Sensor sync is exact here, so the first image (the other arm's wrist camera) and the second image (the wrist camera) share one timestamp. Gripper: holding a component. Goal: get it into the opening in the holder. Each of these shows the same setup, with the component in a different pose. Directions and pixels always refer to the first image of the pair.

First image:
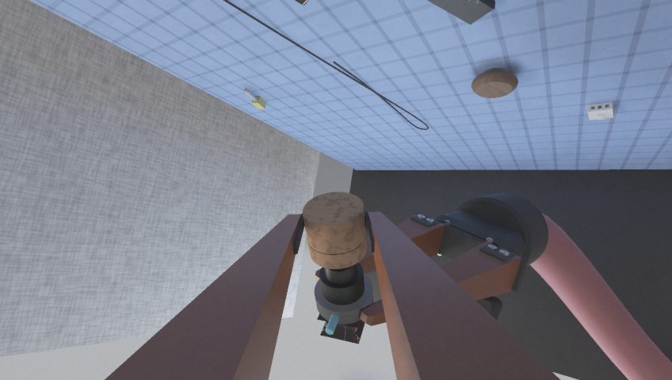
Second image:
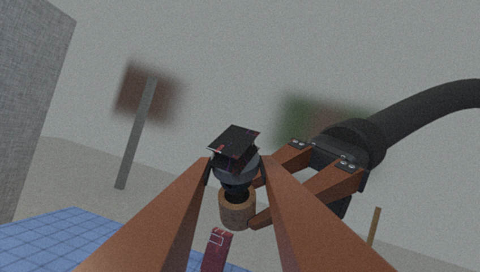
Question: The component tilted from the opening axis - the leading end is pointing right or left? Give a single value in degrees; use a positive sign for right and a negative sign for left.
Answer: 0

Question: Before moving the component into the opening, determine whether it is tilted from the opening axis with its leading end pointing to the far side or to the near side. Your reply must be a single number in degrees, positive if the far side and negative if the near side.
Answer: 0

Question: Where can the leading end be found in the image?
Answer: (339, 260)

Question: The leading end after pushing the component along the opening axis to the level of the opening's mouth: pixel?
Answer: (338, 249)

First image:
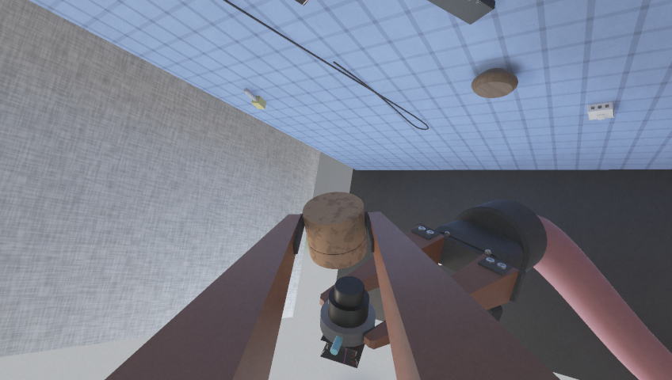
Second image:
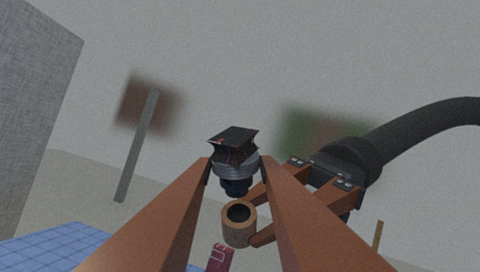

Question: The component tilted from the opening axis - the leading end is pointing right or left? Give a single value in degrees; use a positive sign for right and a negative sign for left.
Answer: +8

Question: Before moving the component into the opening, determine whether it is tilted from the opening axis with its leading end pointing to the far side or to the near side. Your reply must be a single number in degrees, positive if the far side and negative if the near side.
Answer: +6

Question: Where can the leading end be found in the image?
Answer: (349, 285)

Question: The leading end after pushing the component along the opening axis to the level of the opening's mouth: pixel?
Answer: (344, 244)
